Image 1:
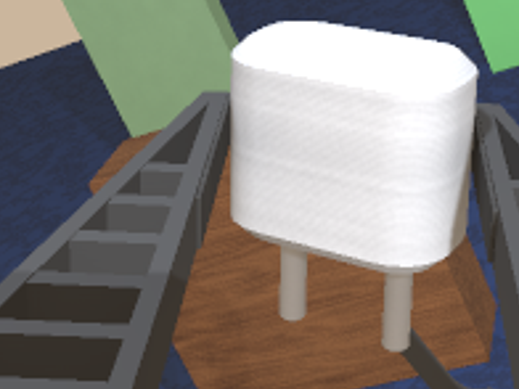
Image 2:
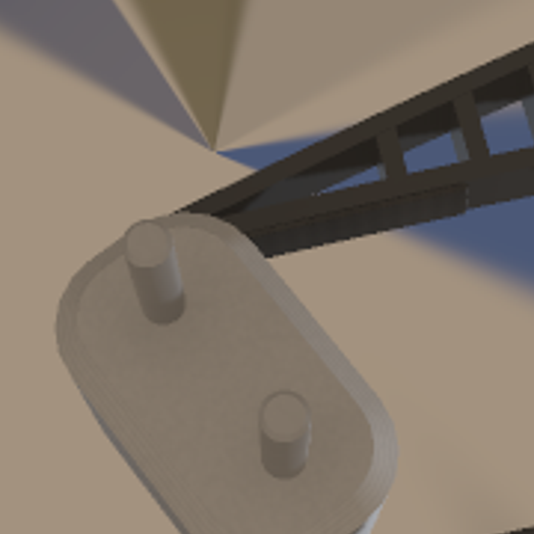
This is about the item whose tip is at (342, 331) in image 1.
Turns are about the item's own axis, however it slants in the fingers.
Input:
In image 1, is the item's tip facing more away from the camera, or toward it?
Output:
Away
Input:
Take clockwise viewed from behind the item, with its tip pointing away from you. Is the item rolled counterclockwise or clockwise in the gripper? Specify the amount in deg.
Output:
25.5 degrees clockwise
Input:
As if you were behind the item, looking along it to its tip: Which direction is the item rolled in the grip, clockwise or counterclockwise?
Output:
Clockwise
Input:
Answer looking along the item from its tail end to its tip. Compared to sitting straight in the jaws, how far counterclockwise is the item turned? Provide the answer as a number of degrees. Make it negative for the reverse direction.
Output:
-25.5
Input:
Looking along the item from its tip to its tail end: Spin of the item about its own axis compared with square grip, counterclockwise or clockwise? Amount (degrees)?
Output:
25.5 degrees counterclockwise
